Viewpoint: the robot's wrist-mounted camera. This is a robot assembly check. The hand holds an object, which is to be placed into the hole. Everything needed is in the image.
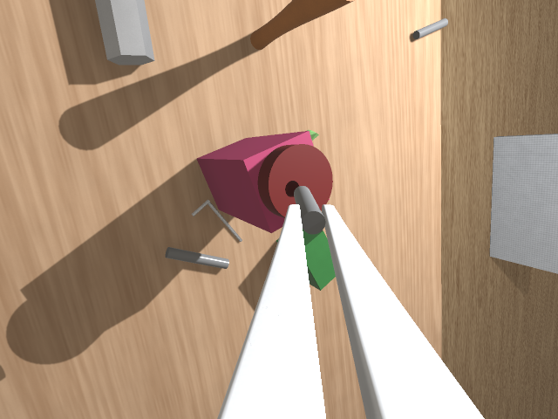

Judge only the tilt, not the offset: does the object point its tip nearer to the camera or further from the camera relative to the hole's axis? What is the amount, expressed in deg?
28° further
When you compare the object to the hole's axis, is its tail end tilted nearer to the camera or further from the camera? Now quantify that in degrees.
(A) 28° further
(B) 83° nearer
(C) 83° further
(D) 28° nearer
D
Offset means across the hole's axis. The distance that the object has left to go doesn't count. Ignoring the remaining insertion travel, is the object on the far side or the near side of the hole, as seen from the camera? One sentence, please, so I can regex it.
It is on the near side.
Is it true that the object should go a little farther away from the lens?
Yes
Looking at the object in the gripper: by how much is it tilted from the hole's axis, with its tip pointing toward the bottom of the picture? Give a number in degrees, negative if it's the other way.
-10
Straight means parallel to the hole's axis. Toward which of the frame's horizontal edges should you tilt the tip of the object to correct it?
Toward the bottom edge
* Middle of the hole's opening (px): (292, 189)
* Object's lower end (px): (302, 194)
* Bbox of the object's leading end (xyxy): [293, 185, 310, 202]
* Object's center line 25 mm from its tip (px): (305, 203)
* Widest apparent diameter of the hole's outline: 17 px
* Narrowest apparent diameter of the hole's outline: 14 px
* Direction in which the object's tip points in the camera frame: [-0.01, -0.25, 0.97]
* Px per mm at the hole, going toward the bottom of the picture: 1.5
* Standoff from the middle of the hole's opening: 15 mm
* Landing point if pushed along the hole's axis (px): (289, 191)
